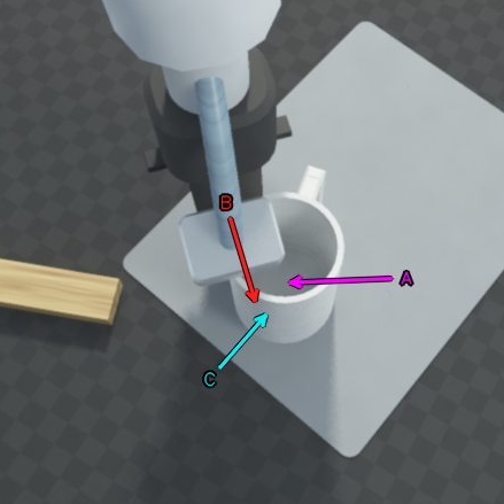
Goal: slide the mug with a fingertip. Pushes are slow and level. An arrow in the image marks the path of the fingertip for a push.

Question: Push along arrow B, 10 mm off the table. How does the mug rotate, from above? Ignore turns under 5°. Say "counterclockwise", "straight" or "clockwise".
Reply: counterclockwise
